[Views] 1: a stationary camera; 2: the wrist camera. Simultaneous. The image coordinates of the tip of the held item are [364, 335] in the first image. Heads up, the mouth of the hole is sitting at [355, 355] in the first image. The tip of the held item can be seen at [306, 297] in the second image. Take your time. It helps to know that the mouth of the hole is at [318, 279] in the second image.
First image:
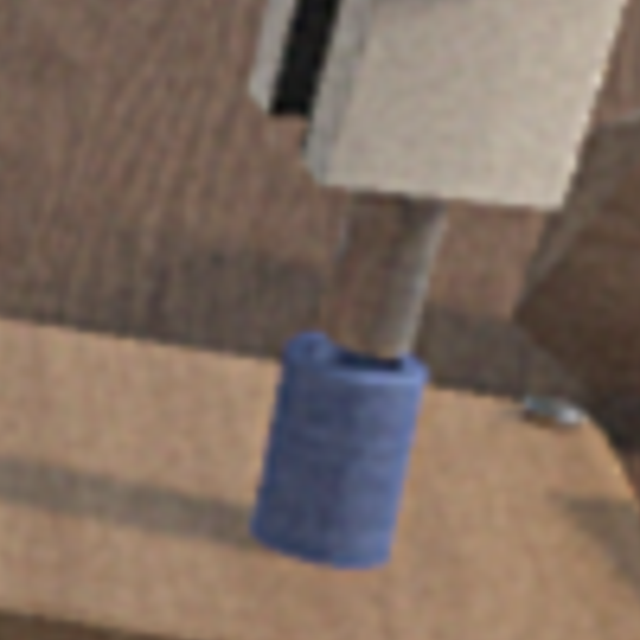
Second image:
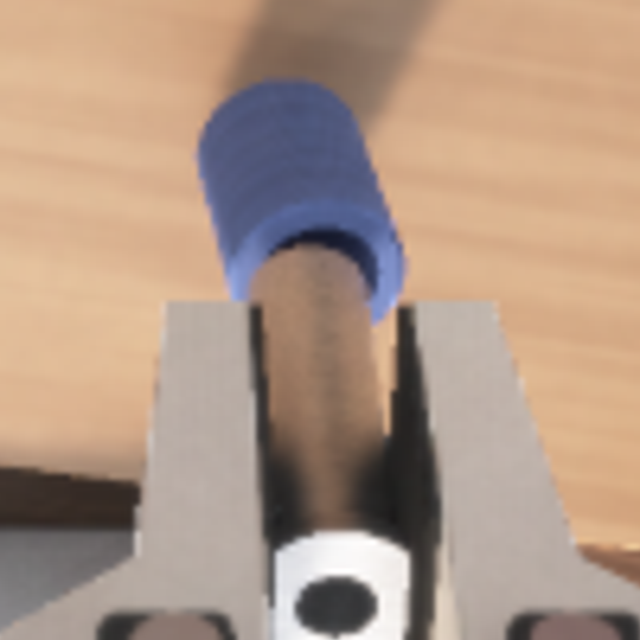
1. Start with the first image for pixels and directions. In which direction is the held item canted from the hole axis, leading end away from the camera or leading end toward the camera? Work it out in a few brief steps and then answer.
Leading end at [364, 335]
10 mm back along its center line: [391, 232]
If it were straight, that would be at [385, 227]
The difference has a component of 3.0 px toward the camera
At about 3.0 px/mm, that's 3.0 / 3.0 = 1.0 mm
Its rear end leans asin(1.0 / 10) = 6° that way, so its leading end points away from the camera
Final answer: away

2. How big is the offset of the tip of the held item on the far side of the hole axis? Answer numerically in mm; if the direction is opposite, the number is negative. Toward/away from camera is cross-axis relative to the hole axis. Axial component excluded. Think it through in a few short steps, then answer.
The first image: leading end at [364, 335], hole at [355, 355]
The second image: leading end at [306, 297], hole at [318, 279]
Let g be the gap along the axis, d the offset away from the first image's camera, and s the offset to the right in the first image
s ≈ 0.4 mm
In the first image it looks 1.8 mm out along the axis: 0.96 g + 0.28 d = 1.8
In the second image it looks -1.2 mm across the axis (right is positive): 0.77 d - 0.64 s = -1.2
Solving: g = 2.2 mm, d = -1.2 mm
Final answer: -1.2

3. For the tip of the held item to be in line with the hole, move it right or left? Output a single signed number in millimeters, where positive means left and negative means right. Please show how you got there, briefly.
Leading end at [364, 335], hole at [355, 355]
Gap along the axis ≈ 2.3 mm
Pushed straight in, it lands at [359, 360]
Its miss has a component of 4.7 px right
Scale that way ≈ 11.53 px/mm
Offset = 4.7 / 11.53 = 0.4 mm
Final answer: 0.4
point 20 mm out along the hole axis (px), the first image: [398, 138]
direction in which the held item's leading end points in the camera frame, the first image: [-0.19, 0.93, 0.31]
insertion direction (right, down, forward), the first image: [-0.16, 0.97, 0.21]
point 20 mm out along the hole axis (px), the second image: [372, 451]
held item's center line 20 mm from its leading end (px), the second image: [323, 476]
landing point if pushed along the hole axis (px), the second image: [301, 279]
